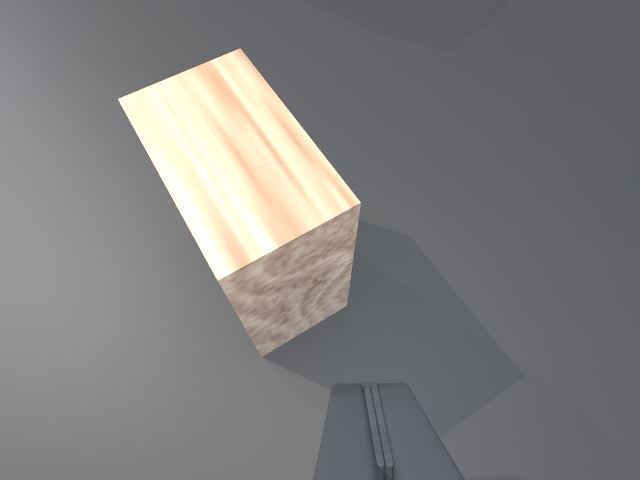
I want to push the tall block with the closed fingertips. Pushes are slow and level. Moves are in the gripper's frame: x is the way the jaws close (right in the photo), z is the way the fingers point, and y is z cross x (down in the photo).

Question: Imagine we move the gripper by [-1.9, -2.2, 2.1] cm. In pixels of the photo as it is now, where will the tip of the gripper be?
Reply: [284, 265]

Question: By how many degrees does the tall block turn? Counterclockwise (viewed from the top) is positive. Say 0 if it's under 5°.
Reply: 0

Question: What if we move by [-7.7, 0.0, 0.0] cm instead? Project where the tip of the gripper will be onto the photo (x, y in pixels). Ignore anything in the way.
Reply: [19, 395]

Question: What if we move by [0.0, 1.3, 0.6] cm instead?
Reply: [365, 420]

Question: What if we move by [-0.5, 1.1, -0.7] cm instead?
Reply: [346, 456]

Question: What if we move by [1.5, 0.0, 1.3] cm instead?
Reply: [425, 358]

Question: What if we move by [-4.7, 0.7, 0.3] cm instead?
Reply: [165, 412]

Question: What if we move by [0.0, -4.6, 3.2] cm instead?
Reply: [359, 162]

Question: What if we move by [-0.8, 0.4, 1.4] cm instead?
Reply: [333, 372]

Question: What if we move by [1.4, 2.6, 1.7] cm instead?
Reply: [412, 436]
